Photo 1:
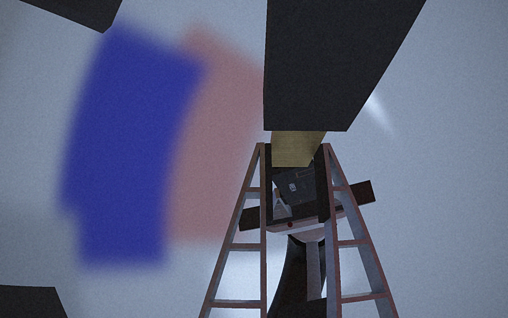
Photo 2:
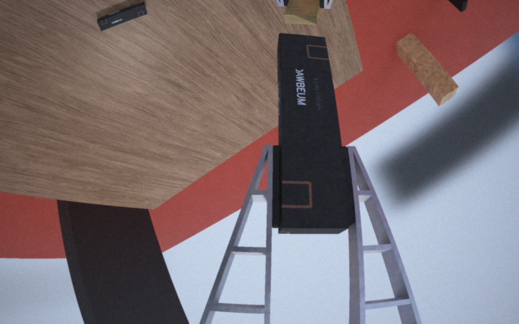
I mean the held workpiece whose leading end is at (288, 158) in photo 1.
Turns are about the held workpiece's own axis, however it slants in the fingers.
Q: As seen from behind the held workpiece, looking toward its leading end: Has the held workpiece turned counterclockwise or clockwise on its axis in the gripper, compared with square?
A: clockwise
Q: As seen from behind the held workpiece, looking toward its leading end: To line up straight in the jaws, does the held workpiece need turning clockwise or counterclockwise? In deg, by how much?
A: 4° counterclockwise
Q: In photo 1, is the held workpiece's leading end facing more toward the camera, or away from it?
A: toward
